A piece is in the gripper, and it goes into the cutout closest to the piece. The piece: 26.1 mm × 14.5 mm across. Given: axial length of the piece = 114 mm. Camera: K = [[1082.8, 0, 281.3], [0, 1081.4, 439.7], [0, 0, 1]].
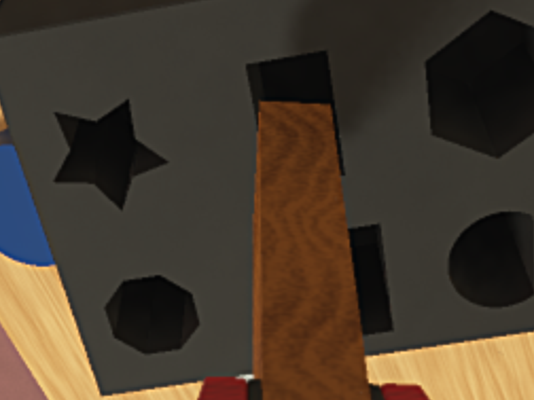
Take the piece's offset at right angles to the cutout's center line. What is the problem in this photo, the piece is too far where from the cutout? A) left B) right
A

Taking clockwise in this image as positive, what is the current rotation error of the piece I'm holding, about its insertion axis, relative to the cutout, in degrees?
+13°
